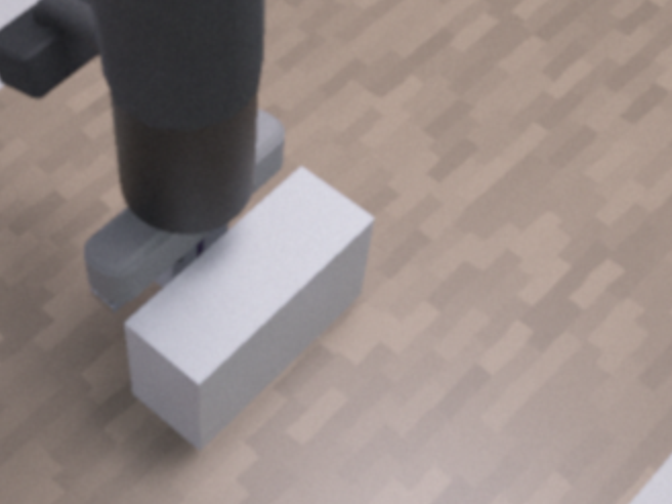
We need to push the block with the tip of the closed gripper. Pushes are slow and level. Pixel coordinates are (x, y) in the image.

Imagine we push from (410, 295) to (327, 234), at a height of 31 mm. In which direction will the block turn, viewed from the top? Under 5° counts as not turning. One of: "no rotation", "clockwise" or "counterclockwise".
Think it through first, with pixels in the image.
In the image, it goes mostly left.
The center of mass is at (251, 307).
The push's line passes above the center of mass.
Pushing left, above the center of mass, turns it counterclockwise.
Answer: counterclockwise
